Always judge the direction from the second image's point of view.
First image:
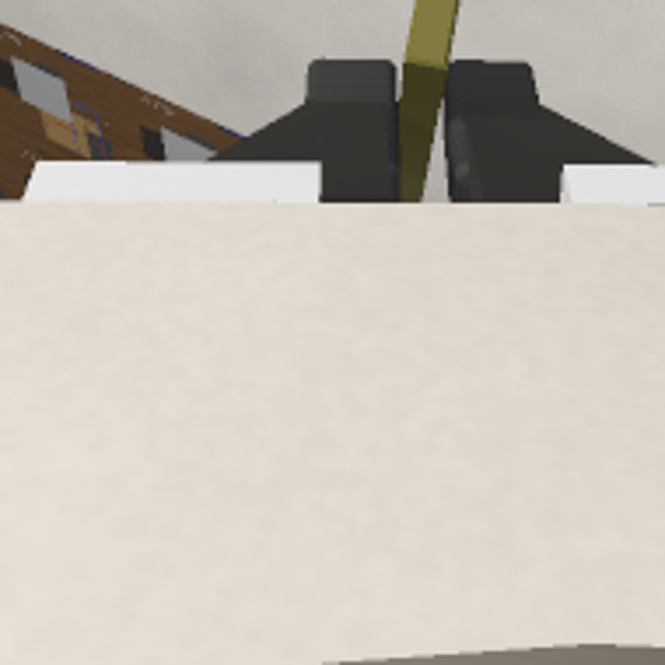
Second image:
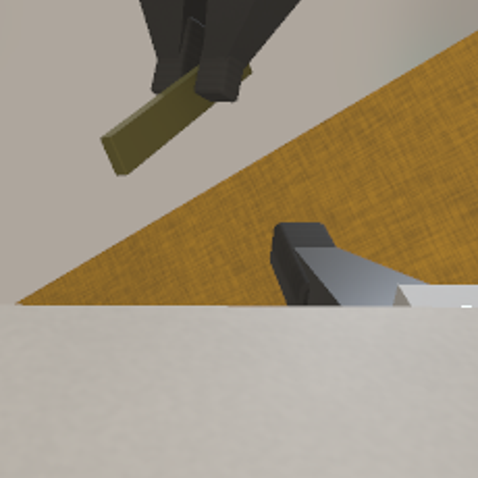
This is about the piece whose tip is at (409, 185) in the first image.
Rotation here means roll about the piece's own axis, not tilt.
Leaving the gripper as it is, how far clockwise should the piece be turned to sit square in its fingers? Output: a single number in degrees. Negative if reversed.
11
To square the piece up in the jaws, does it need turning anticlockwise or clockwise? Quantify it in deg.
Clockwise, 11°
